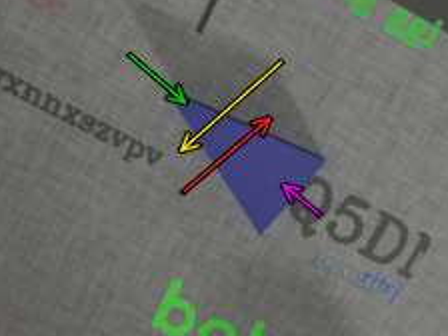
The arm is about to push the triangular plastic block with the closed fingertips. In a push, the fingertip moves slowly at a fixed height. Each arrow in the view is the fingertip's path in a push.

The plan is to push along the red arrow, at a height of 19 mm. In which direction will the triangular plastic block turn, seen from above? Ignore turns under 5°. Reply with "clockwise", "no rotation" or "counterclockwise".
clockwise
